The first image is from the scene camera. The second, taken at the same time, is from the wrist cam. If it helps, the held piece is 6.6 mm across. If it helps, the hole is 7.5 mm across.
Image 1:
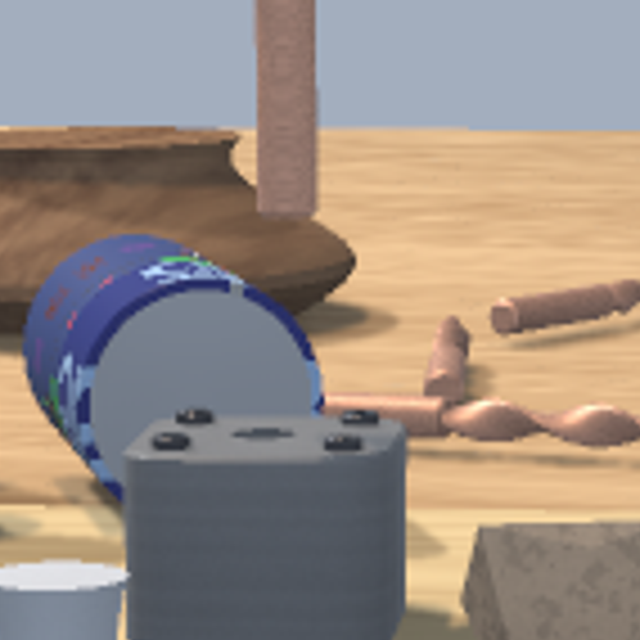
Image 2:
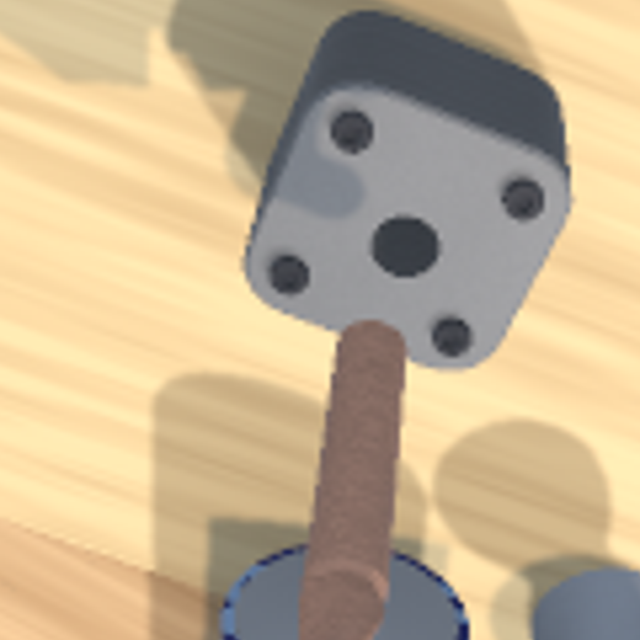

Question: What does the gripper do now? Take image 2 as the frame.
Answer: Swing the held piece's back end 2 degrees toward the camera, pivoting on its leading end. Move the held piece 2 mm right and 3 mm away from the camera. Then slide it straight in.

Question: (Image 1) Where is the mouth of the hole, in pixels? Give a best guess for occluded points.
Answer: (263, 433)

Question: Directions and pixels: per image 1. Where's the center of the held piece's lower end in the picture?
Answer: (287, 216)

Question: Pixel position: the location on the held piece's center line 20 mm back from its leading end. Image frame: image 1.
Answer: (285, 28)

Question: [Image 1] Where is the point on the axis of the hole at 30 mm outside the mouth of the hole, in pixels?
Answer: (263, 162)

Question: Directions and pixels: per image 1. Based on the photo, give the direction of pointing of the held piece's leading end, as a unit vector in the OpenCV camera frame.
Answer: [0.03, 0.95, 0.30]

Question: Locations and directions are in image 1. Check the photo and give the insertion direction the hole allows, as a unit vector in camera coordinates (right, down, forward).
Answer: [0.02, 0.94, 0.34]

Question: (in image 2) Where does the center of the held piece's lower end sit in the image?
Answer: (371, 345)

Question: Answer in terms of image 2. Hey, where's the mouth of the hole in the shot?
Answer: (405, 247)

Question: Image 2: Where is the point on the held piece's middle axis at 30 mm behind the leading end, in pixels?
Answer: (347, 565)

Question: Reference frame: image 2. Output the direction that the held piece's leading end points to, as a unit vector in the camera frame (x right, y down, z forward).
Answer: [0.12, -0.55, 0.82]

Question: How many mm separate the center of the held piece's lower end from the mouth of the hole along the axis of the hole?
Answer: 24 mm

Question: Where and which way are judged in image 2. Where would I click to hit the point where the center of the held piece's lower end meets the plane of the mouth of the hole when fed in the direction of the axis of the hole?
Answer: (386, 222)

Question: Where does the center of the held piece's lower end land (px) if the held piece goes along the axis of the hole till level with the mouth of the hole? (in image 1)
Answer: (287, 436)
